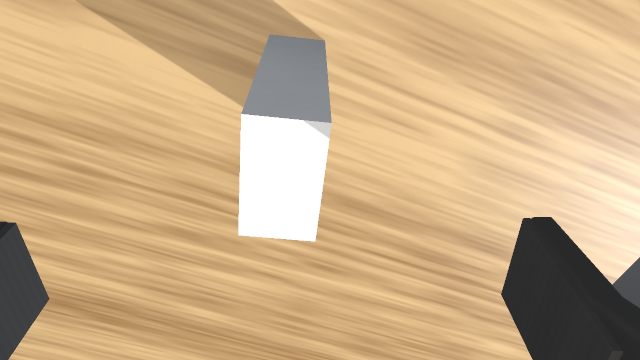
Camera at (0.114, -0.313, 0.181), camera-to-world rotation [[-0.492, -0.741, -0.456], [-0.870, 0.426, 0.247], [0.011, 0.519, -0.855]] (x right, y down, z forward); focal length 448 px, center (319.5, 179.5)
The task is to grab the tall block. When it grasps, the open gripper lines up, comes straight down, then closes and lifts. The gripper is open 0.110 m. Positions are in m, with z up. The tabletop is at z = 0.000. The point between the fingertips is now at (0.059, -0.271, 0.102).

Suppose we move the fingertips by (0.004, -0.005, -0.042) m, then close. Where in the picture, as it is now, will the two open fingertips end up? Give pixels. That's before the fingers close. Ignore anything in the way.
(110, 151) and (471, 148)

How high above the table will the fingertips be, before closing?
0.059 m

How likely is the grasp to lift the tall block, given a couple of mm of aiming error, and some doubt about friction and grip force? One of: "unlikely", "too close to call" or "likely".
likely

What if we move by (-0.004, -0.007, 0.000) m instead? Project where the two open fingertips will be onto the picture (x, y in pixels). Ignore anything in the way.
(67, 261) and (543, 256)

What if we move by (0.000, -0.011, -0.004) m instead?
(78, 231) and (548, 227)

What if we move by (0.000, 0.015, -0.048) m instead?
(80, 181) and (413, 178)

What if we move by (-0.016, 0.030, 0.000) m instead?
(1, 344) and (418, 340)

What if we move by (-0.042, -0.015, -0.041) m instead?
(224, 244) and (543, 241)

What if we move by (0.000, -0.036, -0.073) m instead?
(219, 81) and (532, 80)
